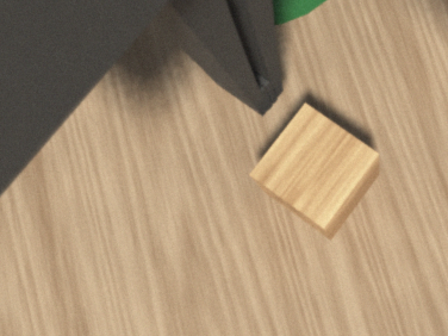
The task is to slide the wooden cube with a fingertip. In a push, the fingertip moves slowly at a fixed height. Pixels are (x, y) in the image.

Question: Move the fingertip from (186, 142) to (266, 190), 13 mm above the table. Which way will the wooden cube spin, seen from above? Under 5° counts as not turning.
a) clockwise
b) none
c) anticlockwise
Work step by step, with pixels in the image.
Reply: In the image, it goes mostly right.
The center of mass is at (318, 174).
The push's line passes below the center of mass.
Pushing right, below the center of mass, turns it counterclockwise.
Answer: c
